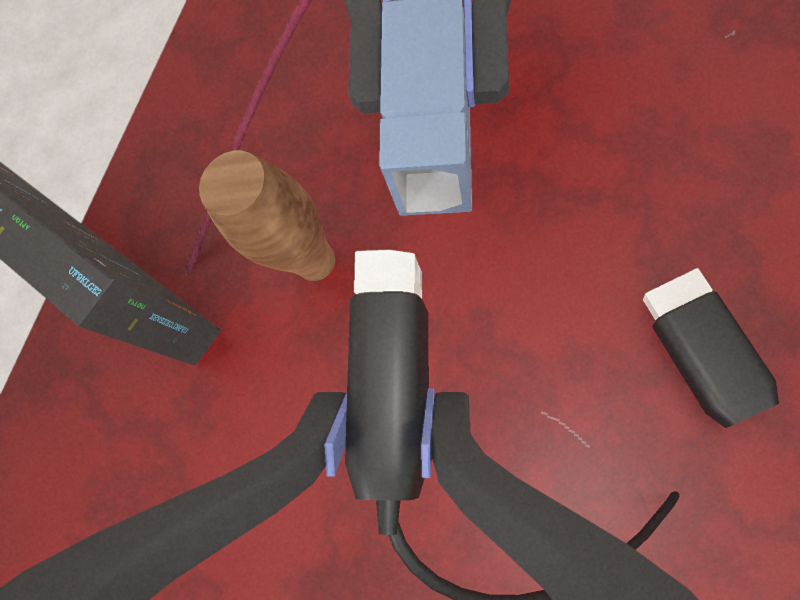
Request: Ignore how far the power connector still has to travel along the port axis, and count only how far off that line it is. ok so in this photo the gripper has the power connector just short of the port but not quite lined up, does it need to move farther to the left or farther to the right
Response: farther to the right
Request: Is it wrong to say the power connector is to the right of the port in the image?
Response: Yes
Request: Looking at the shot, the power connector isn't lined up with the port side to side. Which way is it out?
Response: Left
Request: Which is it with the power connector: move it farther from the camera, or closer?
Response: Move it closer to the camera, 13.2 mm.
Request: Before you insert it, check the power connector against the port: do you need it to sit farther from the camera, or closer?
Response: Closer
